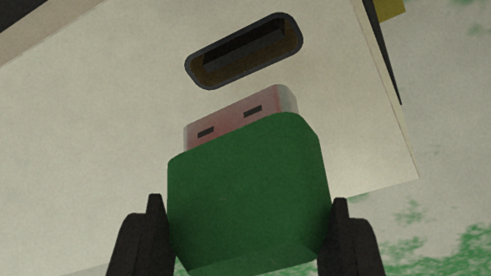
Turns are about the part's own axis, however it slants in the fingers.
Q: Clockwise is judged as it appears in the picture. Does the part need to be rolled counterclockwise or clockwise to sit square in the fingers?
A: Clockwise
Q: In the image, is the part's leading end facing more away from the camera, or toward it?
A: Away
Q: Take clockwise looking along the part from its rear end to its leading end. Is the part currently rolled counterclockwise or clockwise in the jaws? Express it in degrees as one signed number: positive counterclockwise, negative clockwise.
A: 31
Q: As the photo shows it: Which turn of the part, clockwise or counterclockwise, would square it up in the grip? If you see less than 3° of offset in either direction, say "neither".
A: Clockwise
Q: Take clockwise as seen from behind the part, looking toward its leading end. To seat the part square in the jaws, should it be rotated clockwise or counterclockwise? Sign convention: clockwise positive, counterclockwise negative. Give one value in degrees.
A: 31
